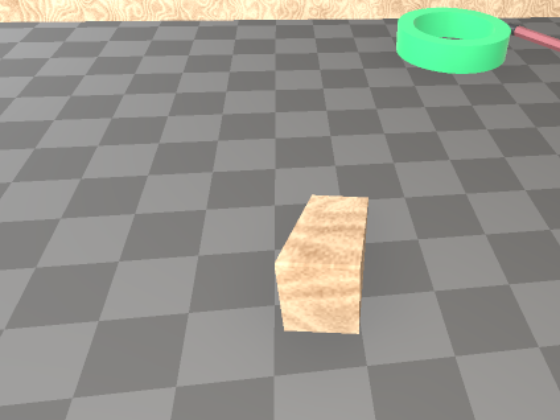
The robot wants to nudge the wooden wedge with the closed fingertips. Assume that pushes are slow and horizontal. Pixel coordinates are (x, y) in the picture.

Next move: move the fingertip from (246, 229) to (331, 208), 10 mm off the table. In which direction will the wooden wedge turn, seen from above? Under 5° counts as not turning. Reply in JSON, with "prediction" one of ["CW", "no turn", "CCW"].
{"prediction": "CW"}

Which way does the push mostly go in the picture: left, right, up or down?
right
